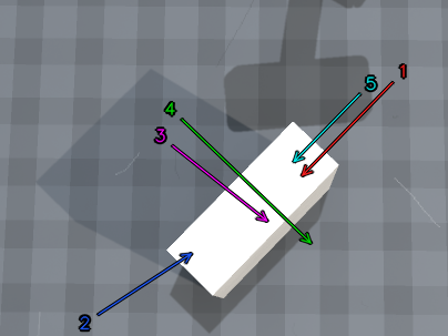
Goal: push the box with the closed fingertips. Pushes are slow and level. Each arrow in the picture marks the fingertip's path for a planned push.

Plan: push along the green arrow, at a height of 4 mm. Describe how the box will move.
It slides, and turns clockwise by about 55° (seen from above).
